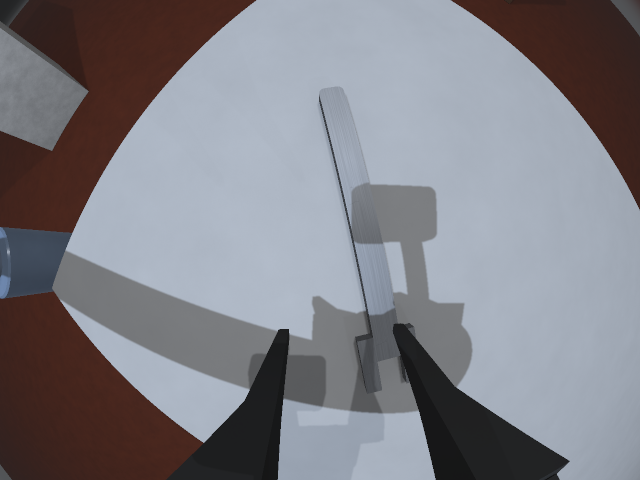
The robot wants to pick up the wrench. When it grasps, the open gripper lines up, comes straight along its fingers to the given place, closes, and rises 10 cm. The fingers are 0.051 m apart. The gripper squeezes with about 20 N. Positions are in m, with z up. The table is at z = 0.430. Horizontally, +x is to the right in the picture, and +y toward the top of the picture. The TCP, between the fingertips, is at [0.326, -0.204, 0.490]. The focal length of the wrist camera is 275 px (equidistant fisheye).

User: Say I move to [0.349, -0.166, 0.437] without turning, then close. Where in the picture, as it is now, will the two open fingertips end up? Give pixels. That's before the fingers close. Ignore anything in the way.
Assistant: [331, 252] and [406, 249]

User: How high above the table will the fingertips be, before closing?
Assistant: 0.007 m

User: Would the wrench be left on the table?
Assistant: No.

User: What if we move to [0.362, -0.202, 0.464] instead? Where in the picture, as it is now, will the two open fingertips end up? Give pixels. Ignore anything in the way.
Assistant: [355, 316] and [437, 309]

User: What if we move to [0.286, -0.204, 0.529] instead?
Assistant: [172, 354] and [306, 362]
